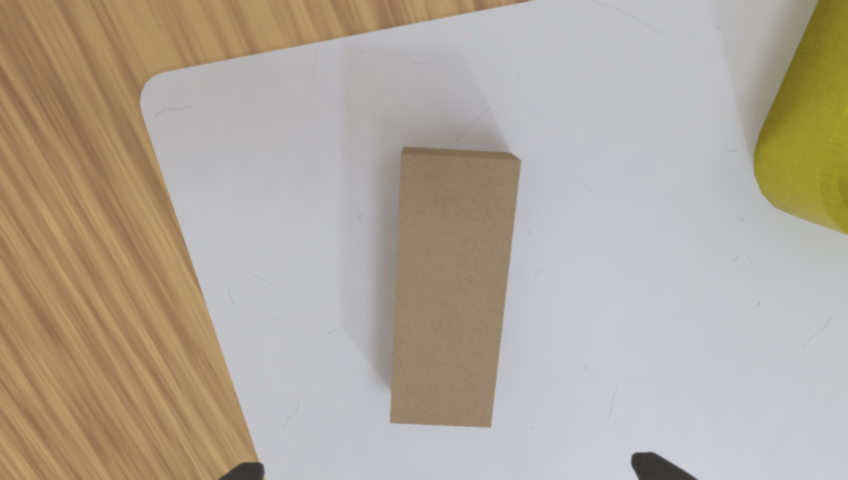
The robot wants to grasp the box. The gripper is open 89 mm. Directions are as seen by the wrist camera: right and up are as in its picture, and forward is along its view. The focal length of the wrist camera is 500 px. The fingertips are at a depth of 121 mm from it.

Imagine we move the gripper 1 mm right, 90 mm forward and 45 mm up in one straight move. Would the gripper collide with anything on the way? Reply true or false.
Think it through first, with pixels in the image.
Path of the gripper's tip: (447, 464) to (440, 262)
Height above the table: 112 mm to 12 mm
Nothing is in the way.
Answer: false

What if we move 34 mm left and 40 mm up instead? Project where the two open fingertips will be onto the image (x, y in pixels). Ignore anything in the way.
(123, 305) and (489, 295)

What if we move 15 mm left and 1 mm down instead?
(202, 473) and (568, 464)

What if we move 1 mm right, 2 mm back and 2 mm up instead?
(266, 466) and (638, 456)
